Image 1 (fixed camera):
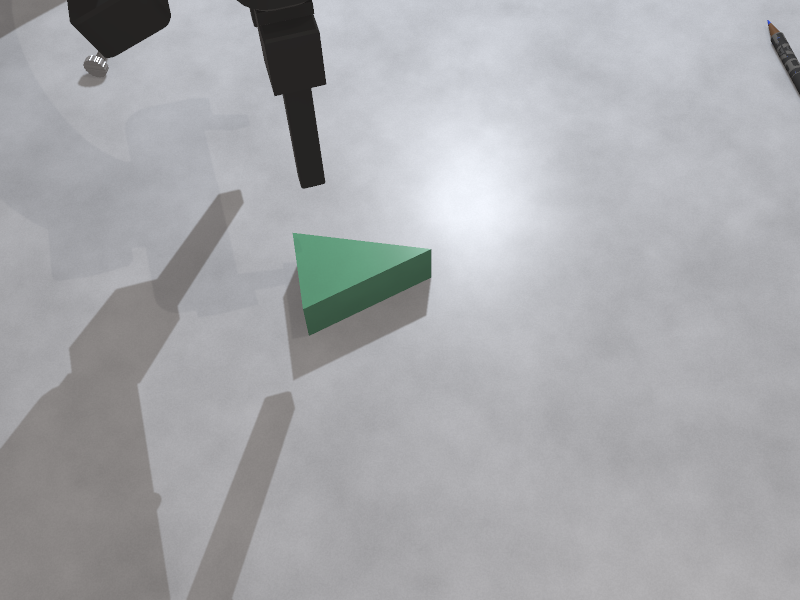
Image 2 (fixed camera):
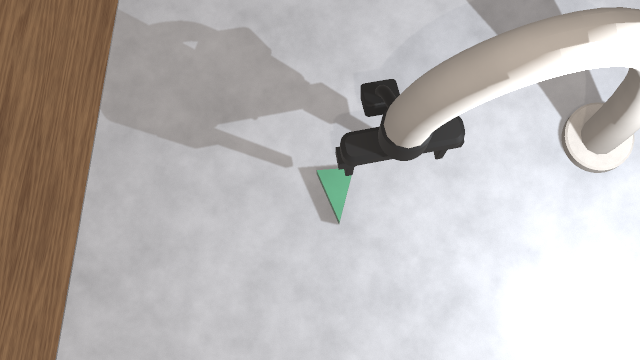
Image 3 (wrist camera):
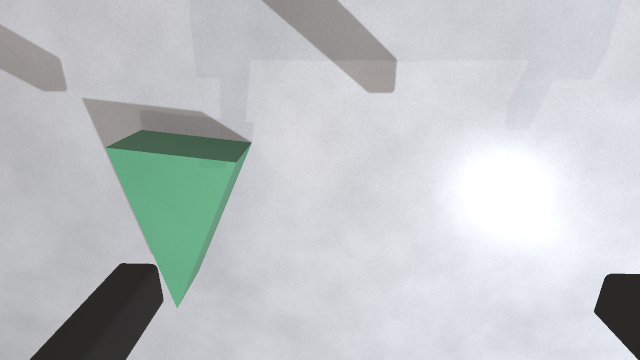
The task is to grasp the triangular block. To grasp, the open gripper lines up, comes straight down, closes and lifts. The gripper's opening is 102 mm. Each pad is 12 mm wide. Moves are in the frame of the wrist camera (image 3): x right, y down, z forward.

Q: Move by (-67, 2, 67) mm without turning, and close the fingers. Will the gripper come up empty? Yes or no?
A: No

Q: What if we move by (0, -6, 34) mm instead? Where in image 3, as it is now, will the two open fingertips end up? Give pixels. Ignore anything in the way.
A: (205, 237) and (519, 243)

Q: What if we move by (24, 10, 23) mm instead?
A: (271, 295) and (619, 303)

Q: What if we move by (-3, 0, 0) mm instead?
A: (149, 283) and (584, 293)

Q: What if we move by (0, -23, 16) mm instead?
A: (185, 187) and (553, 192)

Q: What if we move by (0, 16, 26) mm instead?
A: (196, 310) and (534, 319)
